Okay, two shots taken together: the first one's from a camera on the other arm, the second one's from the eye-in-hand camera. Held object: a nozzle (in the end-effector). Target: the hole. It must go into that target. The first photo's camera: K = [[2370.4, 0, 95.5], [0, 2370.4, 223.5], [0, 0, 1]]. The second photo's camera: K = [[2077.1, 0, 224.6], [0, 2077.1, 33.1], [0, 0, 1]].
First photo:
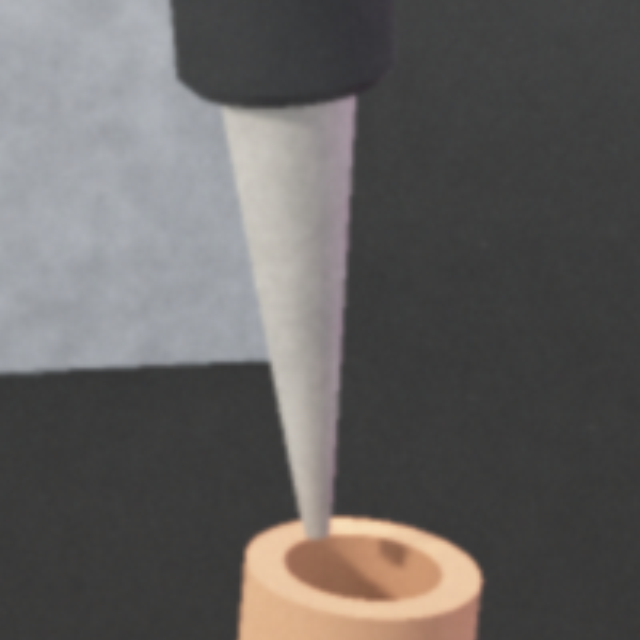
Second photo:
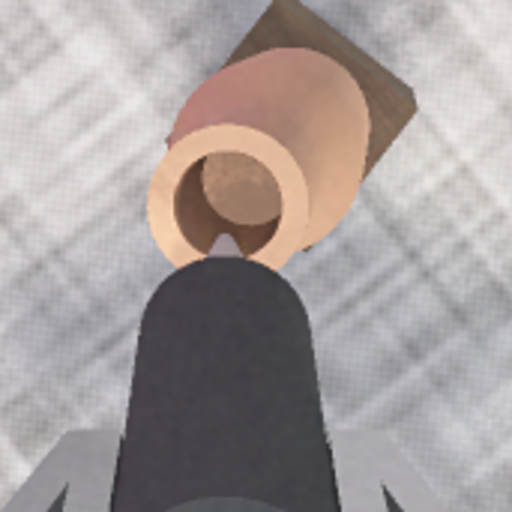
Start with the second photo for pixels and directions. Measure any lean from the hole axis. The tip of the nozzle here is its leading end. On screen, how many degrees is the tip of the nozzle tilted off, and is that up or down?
7°, up
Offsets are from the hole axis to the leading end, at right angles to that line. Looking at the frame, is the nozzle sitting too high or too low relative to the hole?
Too low
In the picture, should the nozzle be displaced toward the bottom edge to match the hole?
No
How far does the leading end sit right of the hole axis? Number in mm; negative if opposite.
0
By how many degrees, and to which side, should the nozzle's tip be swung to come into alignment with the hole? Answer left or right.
5 degrees, right
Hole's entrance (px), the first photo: [362, 566]
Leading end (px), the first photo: [317, 533]
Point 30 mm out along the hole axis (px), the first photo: [408, 97]
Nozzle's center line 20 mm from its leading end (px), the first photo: [296, 230]
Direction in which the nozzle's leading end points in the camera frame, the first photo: [0.09, 0.95, 0.31]
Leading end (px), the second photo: [225, 242]
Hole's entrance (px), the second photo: [227, 205]
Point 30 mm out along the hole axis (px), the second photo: [196, 244]
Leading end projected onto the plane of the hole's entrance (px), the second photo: [226, 240]
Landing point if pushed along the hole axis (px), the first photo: [315, 555]
